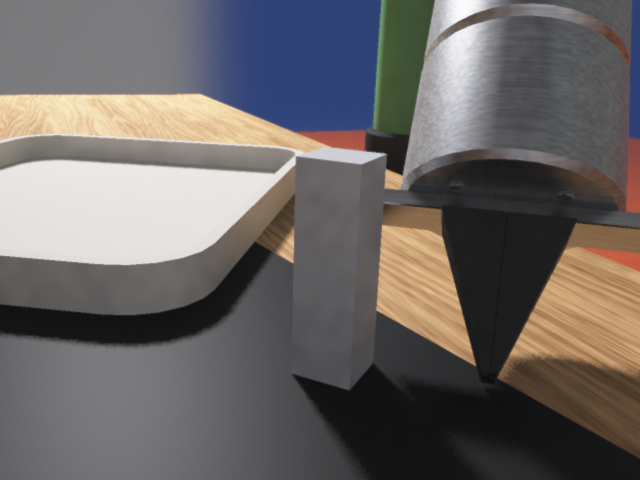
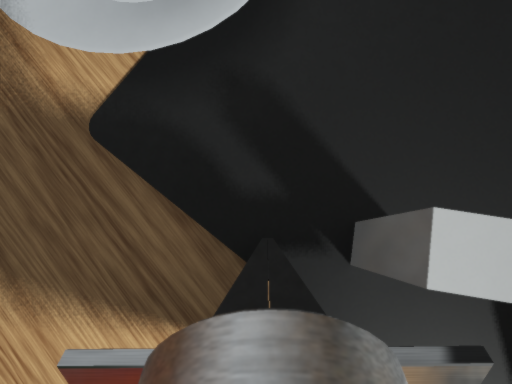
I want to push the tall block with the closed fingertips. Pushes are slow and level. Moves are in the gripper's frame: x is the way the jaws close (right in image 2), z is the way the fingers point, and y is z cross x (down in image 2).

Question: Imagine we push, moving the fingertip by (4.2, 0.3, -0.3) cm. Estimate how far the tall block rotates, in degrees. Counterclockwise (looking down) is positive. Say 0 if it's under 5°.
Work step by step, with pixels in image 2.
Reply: The push goes from (267, 248) to (361, 257).
In image 2, it goes mostly right.
The center of mass is at (409, 249). Projected to the push's height, it's at (379, 247).
The push's line passes below the center of mass.
Pushing right, below the center of mass, turns it counterclockwise.
Answer: 33
